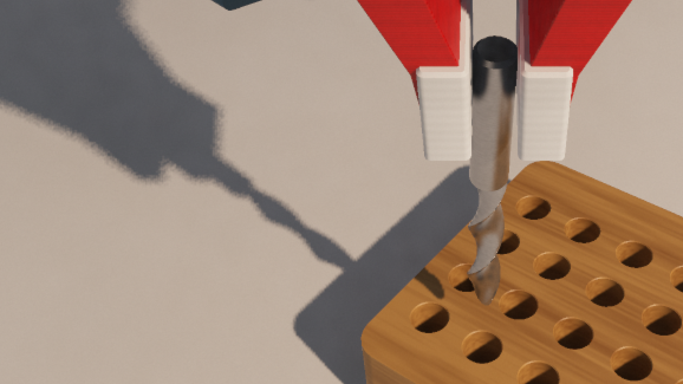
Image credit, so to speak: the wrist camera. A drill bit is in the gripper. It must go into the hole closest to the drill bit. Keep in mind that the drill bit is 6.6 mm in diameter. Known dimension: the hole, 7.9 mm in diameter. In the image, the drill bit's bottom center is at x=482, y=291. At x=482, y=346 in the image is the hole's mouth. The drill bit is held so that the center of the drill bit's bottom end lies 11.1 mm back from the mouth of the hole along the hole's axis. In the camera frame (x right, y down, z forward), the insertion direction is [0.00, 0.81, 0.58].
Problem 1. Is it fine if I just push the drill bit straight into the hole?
No. Tilt the drill bit's upper end 13° away from the camera, pivoting on its bottom. Move the drill bit 5 mm towards the camera. Then guide it straight in.
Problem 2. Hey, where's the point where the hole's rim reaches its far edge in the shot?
x=482, y=330
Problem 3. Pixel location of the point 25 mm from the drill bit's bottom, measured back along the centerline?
x=486, y=220
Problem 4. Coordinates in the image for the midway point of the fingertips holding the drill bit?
x=494, y=95
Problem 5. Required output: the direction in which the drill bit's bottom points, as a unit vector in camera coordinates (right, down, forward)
[-0.04, 0.66, 0.75]
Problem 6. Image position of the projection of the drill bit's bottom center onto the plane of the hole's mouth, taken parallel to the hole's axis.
x=482, y=328
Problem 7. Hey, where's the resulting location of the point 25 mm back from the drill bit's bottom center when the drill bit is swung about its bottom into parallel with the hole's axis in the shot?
x=481, y=197
